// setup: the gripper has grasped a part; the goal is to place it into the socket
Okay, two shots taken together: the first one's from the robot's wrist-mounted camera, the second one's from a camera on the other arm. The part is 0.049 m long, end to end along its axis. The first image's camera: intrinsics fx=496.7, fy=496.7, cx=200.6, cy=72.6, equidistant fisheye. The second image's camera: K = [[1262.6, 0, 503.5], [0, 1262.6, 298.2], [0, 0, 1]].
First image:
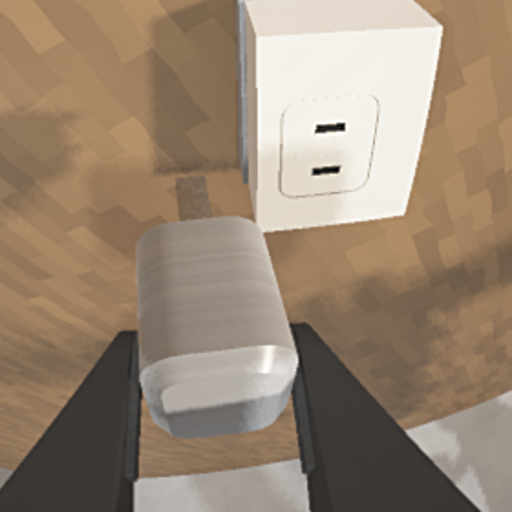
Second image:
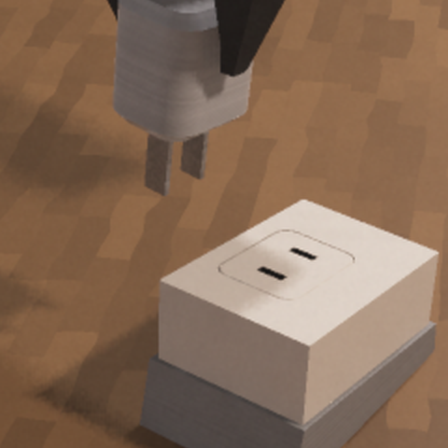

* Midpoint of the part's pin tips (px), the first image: (191, 200)
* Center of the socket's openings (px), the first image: (328, 150)
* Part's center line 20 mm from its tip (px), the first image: (201, 270)
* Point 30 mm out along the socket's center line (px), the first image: (363, 242)
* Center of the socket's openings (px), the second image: (287, 263)
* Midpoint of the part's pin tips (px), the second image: (174, 183)
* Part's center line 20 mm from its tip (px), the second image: (181, 109)
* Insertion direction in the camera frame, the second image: [-0.15, 0.85, 0.50]
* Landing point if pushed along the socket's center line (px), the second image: (173, 222)
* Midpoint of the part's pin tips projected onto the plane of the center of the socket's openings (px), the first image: (190, 169)
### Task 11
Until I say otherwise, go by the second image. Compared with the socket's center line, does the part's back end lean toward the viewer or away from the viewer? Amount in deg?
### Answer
Toward, 3 degrees
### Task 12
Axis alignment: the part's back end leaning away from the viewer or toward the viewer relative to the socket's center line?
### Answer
Toward
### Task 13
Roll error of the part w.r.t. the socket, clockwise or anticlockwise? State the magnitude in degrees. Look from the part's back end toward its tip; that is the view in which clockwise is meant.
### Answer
Clockwise, 1 degree
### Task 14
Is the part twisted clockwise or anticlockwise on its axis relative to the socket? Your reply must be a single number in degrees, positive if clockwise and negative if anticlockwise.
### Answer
1
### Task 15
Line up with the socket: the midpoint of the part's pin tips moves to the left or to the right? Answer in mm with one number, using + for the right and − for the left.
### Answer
27.7
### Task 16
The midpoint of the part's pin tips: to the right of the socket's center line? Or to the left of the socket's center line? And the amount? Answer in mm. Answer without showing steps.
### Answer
Left, 27.7 mm
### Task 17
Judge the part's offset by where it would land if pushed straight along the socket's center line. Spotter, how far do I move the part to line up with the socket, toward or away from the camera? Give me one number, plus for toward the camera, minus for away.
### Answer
+17.8 mm
